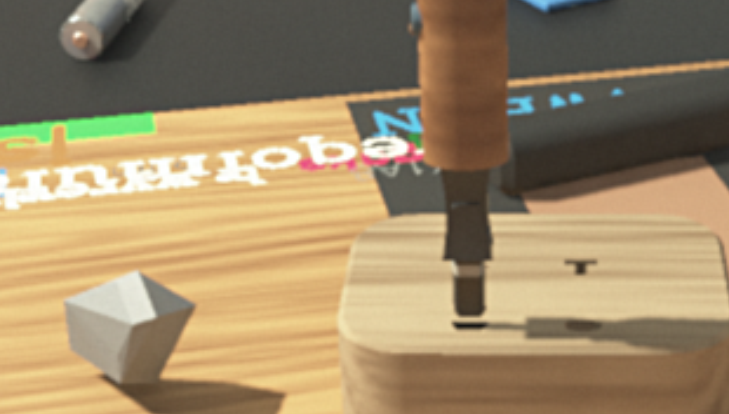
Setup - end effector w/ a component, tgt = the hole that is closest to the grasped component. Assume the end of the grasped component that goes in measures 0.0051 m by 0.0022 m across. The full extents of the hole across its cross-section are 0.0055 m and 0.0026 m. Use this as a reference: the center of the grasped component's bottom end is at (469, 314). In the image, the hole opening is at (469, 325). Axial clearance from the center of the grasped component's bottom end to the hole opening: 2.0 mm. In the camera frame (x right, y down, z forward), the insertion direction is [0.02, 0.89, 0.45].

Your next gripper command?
It's lined up and straight, so guide it straight in.
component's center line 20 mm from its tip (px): (466, 196)
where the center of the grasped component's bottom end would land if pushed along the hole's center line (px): (469, 325)
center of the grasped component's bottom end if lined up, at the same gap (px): (469, 314)
